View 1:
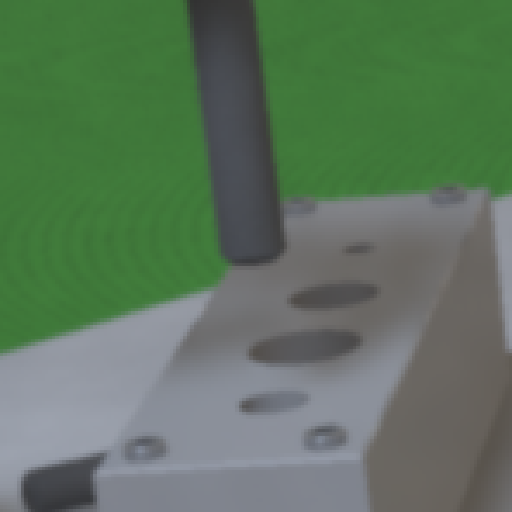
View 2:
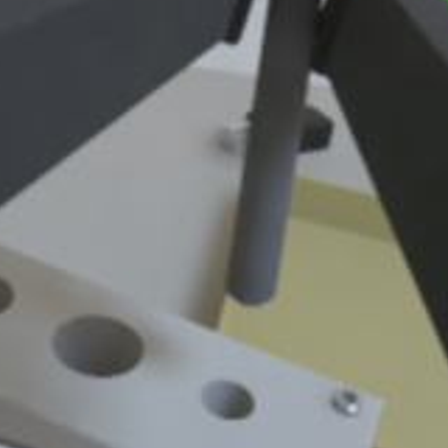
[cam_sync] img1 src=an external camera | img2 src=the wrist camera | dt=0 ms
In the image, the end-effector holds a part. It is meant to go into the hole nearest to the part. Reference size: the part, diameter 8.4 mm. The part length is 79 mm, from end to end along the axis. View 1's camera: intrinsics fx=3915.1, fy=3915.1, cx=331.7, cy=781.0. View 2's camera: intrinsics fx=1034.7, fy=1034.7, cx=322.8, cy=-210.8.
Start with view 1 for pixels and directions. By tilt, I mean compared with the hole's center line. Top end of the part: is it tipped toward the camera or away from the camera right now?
away

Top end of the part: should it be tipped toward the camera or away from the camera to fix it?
toward

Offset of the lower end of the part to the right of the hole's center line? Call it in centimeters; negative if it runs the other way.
0.0

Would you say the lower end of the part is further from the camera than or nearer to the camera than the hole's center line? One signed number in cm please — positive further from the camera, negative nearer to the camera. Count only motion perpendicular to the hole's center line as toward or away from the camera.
0.1

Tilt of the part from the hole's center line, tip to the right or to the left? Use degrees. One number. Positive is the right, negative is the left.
0
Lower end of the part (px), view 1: (255, 262)
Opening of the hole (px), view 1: (273, 402)
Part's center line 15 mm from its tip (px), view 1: (239, 142)
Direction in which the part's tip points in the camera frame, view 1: [0.13, 0.95, 0.30]
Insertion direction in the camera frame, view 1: [0.12, 0.92, 0.38]
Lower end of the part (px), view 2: (249, 296)
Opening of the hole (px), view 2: (227, 399)
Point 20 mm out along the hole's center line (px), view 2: (256, 286)
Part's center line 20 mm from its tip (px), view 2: (267, 178)
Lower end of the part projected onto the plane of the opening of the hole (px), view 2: (223, 398)
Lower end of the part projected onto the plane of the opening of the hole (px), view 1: (273, 400)

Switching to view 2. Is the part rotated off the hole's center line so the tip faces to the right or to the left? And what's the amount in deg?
Right, 5°

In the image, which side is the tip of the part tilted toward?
Right
